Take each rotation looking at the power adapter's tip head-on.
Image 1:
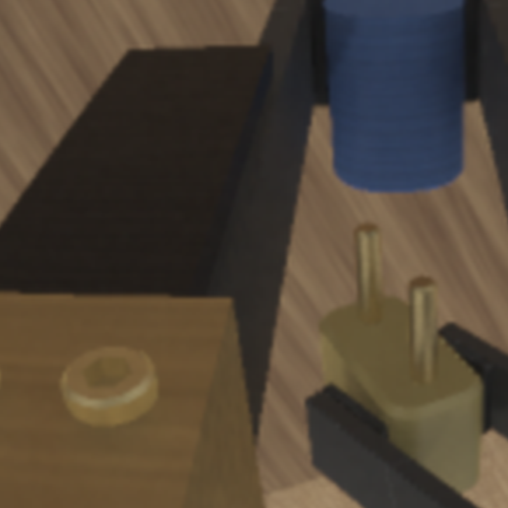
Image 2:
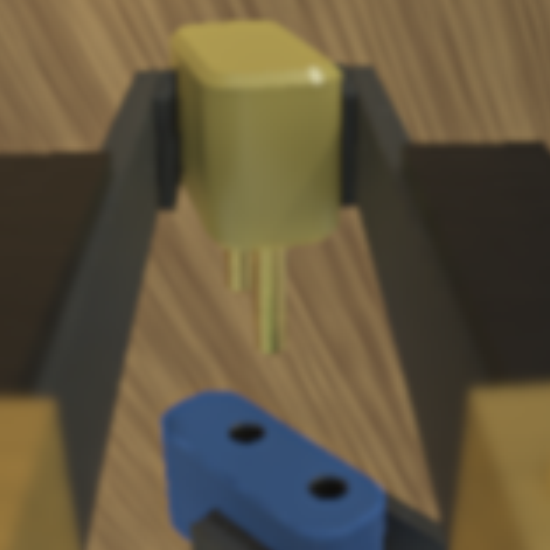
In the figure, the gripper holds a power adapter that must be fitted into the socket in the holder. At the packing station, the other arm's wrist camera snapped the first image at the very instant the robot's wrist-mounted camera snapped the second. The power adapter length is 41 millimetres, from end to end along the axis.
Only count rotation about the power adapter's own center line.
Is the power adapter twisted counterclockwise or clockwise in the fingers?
Clockwise
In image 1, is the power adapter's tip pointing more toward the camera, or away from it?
Toward
